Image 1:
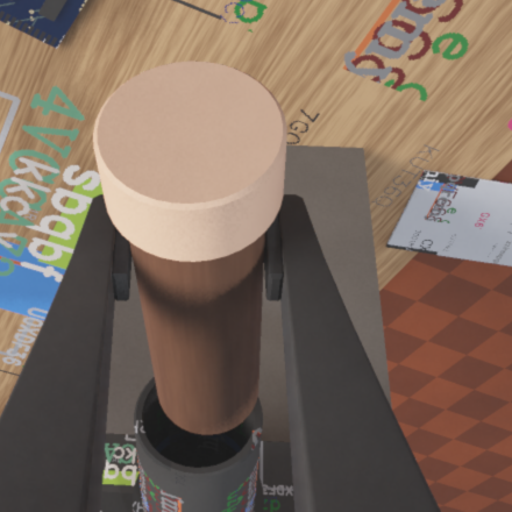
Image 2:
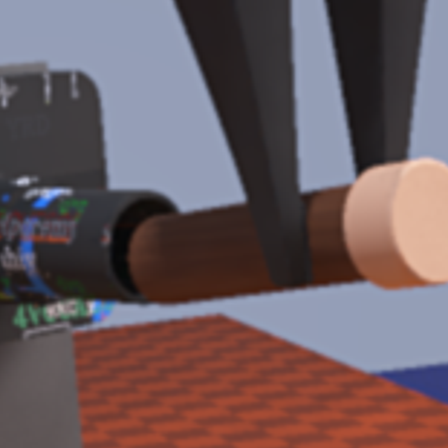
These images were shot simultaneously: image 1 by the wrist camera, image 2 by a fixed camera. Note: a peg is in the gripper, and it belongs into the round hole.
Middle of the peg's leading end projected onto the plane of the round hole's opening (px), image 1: (208, 402)
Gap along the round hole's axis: 4.2 mm
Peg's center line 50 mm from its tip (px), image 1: (197, 235)
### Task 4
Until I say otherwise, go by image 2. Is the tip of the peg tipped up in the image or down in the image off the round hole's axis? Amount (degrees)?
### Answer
Down, 7.6°
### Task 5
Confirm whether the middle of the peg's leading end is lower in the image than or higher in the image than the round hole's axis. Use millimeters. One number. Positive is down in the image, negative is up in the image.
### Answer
2.8
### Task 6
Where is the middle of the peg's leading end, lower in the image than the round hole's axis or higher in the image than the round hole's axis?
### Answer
Lower
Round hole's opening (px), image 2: (147, 247)
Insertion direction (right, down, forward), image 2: [-0.62, -0.05, 0.78]
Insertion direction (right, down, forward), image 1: [0.00, 0.69, 0.73]
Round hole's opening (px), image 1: (198, 414)
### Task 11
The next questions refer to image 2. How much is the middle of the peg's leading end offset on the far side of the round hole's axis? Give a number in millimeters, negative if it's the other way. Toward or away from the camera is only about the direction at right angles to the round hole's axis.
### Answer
-1.2
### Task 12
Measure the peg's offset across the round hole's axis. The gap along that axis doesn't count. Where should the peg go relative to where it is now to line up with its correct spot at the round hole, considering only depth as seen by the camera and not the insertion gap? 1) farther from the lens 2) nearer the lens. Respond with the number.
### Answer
1
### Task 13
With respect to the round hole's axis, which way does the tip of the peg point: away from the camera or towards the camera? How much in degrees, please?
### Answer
Towards, 0.5°
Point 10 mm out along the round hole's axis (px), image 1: (198, 385)
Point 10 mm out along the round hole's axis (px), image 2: (181, 249)
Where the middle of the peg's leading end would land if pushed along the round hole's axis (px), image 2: (142, 261)
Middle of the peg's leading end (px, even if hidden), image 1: (208, 390)
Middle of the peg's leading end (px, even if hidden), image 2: (156, 262)
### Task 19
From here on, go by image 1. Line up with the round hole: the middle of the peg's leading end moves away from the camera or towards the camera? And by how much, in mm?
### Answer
Towards, 2.5 mm
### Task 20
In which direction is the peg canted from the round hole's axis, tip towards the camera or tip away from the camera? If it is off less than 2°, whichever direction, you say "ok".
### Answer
Away
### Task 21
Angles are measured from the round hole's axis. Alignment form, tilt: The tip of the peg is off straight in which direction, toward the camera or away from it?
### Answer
The tip is off straight by 7.3° away from the camera.
